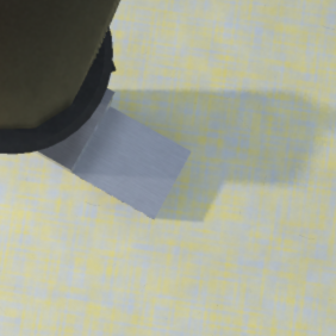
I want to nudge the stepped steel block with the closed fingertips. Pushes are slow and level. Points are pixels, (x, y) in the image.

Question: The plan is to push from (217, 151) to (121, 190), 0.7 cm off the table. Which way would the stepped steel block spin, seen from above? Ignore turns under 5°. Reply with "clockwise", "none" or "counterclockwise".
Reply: clockwise
